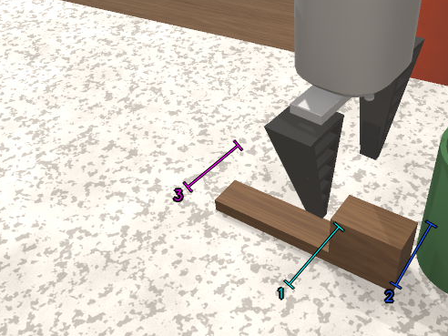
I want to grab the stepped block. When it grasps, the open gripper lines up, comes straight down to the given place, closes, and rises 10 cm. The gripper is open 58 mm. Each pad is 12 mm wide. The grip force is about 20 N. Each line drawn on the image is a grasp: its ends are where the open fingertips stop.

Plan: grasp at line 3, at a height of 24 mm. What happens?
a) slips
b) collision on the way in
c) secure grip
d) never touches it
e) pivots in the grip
d
